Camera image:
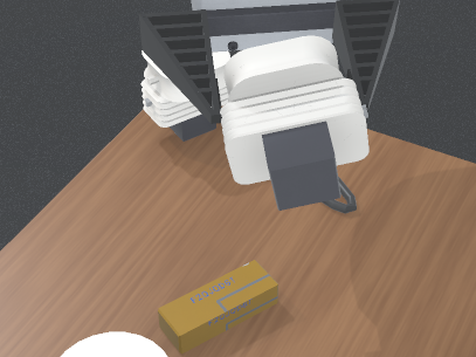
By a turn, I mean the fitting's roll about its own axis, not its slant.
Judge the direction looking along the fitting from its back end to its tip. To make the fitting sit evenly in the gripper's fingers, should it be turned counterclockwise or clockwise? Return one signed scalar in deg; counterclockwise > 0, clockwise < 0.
11.0
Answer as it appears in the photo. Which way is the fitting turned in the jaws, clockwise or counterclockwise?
counterclockwise
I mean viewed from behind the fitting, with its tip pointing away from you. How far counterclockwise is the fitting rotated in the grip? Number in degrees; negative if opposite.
-11.0
